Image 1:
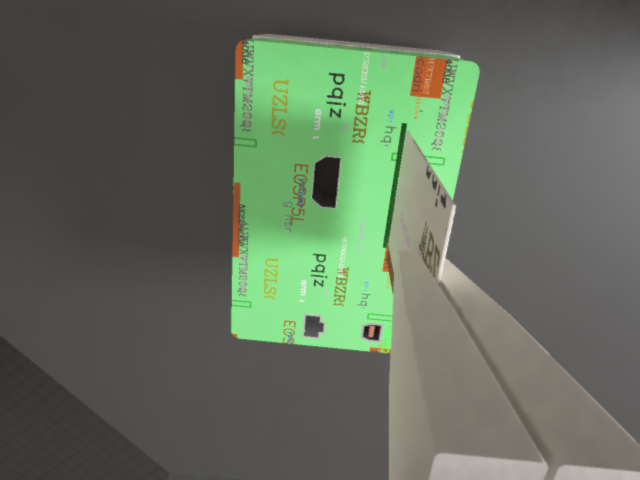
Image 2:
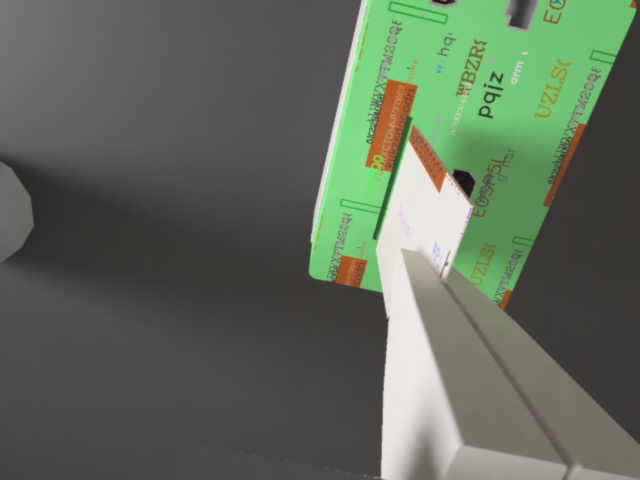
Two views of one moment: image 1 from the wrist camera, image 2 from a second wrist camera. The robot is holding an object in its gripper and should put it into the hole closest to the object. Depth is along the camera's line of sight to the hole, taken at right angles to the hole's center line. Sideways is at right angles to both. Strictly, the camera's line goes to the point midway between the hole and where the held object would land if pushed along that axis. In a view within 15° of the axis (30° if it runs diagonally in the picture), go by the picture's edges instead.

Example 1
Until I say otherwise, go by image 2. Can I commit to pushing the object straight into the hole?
Yes. It's lined up and straight, so push it straight in.
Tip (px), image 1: [396, 197]
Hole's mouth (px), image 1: [394, 188]
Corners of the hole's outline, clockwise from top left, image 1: [401, 123], [407, 123], [387, 247], [382, 247]
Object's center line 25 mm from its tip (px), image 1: [403, 220]
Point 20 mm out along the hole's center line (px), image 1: [399, 204]
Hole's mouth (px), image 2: [391, 181]
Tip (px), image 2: [394, 190]
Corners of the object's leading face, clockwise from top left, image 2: [411, 127], [414, 128], [378, 247], [376, 246]
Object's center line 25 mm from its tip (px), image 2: [402, 214]
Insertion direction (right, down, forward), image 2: [0.04, -0.41, 0.91]
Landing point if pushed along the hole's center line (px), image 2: [391, 181]
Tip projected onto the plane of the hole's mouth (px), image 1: [394, 188]
